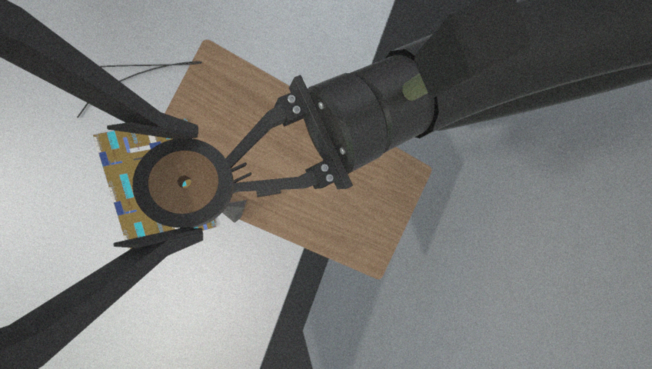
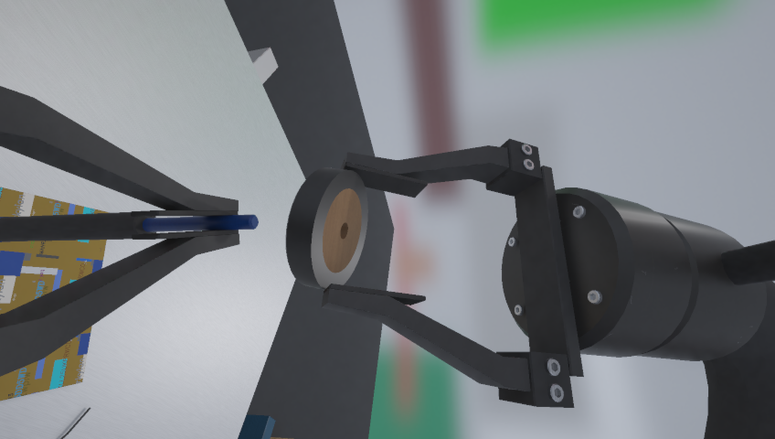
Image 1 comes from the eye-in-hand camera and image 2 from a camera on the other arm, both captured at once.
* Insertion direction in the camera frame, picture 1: [-0.22, -0.01, 0.98]
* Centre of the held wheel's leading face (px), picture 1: (189, 185)
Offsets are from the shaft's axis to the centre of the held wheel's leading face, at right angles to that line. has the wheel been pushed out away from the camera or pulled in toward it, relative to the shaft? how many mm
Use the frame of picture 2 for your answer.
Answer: pulled in toward the camera, 0.9 mm
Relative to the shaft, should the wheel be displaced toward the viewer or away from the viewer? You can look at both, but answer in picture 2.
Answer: Away from the viewer
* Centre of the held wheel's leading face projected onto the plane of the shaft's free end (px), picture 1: (201, 184)
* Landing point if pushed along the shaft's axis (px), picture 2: (254, 228)
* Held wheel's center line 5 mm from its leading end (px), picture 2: (332, 228)
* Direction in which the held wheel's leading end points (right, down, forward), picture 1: [-0.22, 0.19, 0.96]
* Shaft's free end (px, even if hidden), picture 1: (201, 188)
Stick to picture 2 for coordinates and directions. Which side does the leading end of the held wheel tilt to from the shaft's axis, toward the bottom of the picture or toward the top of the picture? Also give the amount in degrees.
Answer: 10° up
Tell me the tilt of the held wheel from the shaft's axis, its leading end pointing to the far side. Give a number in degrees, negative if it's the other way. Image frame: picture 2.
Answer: 6
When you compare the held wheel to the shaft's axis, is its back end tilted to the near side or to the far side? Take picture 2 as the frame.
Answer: Near side
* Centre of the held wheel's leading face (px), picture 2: (320, 226)
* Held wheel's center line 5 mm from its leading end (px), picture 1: (186, 183)
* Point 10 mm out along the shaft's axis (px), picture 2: (278, 221)
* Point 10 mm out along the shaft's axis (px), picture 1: (197, 189)
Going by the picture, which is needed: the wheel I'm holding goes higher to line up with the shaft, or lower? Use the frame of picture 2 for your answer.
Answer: higher
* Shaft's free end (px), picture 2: (255, 221)
